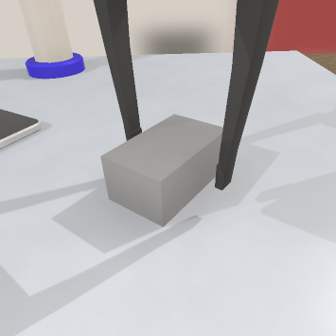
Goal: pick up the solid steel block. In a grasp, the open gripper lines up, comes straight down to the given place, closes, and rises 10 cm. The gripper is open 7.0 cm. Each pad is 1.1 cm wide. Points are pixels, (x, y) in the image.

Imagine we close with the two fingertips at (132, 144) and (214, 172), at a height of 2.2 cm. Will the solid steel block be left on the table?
No.
